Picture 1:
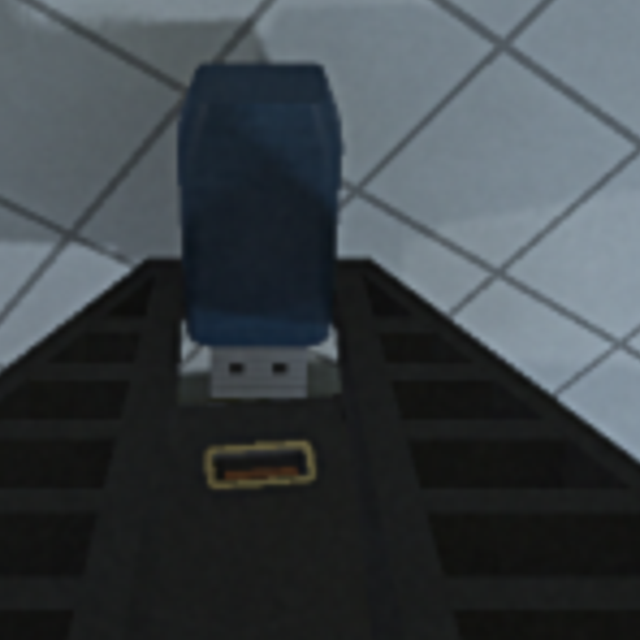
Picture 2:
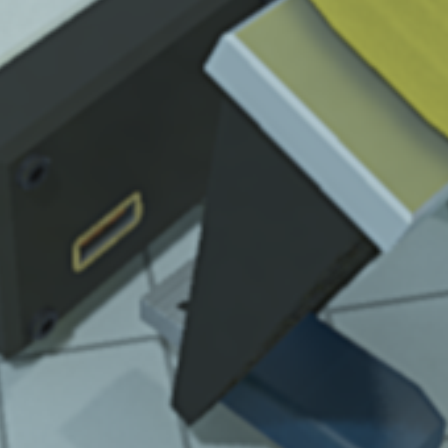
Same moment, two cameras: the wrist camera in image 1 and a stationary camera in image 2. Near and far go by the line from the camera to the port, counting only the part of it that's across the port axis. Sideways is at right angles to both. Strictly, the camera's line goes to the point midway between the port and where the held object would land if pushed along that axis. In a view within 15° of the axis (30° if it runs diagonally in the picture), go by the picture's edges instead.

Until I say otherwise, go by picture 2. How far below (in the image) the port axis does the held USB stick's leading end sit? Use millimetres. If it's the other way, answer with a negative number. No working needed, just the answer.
1.6
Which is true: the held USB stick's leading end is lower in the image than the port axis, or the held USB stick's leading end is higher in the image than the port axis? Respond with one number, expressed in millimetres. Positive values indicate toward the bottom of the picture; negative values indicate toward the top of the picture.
1.6
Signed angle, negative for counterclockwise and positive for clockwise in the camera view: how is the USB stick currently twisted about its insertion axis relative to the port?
5°
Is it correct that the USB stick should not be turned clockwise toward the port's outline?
Yes
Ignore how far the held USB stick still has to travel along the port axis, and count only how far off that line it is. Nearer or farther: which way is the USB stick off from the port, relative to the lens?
Farther
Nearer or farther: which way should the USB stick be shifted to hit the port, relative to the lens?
Nearer
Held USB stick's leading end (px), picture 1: [258, 386]
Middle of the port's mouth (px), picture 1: [260, 464]
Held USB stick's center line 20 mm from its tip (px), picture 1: [259, 269]
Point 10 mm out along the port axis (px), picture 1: [260, 414]
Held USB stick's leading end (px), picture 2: [166, 286]
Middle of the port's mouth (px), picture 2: [107, 231]
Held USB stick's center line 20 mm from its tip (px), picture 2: [270, 360]
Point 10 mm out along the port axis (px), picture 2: [156, 266]
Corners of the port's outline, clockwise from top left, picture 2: [77, 244], [135, 197], [136, 219], [78, 266]
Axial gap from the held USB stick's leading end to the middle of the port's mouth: 11.9 mm
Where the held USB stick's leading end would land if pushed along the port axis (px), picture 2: [107, 245]
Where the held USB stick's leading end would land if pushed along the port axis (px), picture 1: [258, 446]
